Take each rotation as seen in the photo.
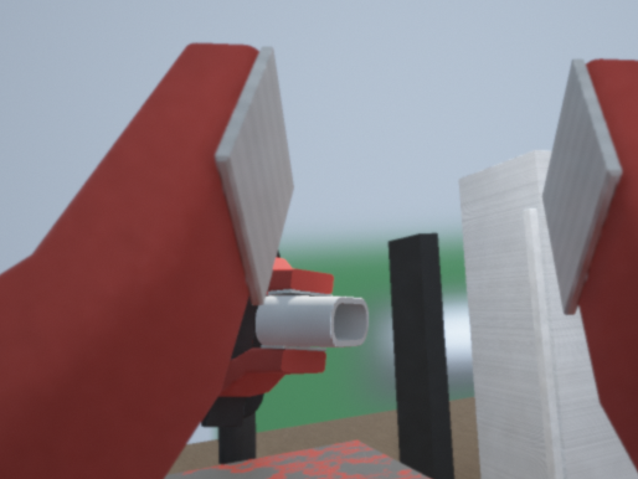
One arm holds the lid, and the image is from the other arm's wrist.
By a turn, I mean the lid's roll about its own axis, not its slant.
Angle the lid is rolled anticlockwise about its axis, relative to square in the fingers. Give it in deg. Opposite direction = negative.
4.3
